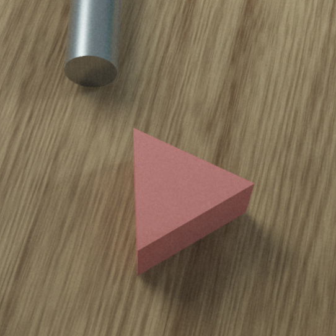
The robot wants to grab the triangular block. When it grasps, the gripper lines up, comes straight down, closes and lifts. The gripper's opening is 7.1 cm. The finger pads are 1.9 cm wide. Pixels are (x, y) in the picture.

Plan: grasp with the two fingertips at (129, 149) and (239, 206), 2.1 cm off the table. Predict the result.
A finger hits the triangular block on the way in.
